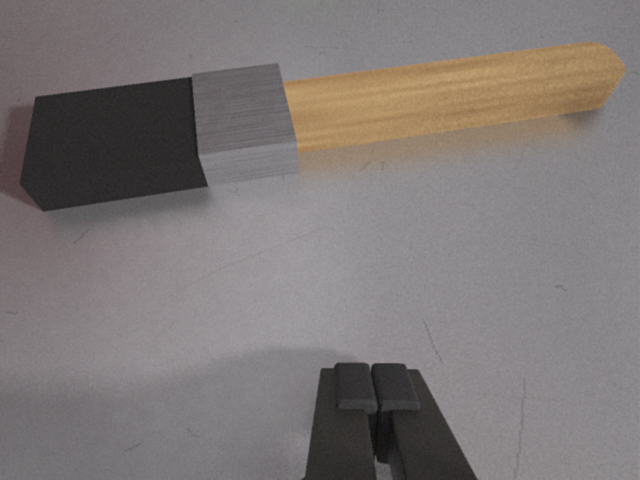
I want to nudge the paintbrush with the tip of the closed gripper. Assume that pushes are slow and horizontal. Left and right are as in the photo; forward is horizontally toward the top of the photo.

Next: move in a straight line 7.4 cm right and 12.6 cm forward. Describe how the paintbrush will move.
It slides, and turns counterclockwise by about 20° (seen from above).

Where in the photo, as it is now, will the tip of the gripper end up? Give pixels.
[558, 23]
